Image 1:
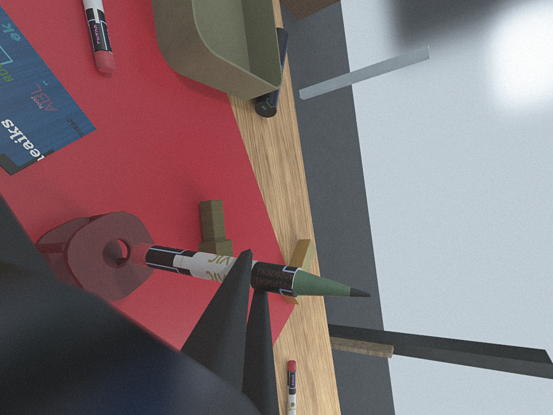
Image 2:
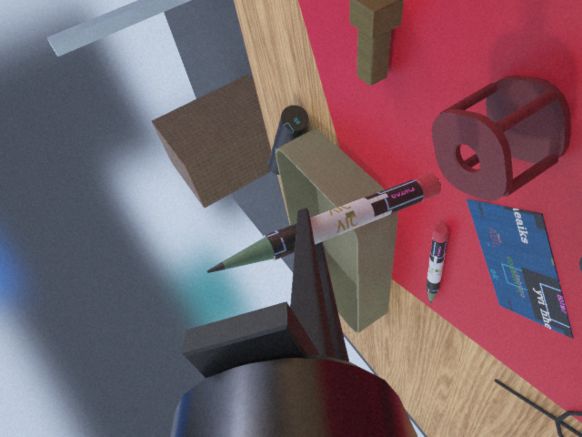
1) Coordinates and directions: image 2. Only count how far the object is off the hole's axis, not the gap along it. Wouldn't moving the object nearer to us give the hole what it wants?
No

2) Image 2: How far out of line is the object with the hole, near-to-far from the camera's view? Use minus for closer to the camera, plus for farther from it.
-1 mm

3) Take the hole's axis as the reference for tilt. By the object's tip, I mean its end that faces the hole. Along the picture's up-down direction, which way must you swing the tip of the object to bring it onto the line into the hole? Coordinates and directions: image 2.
Upward

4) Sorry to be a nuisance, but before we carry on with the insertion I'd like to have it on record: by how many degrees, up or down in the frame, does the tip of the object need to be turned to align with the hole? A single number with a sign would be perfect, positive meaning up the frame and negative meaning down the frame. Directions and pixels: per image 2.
+9°

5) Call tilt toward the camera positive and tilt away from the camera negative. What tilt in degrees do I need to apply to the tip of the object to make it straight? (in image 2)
+6°

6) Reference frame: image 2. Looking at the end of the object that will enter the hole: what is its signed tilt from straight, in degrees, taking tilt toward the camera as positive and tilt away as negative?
-6°

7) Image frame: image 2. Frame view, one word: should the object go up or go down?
up
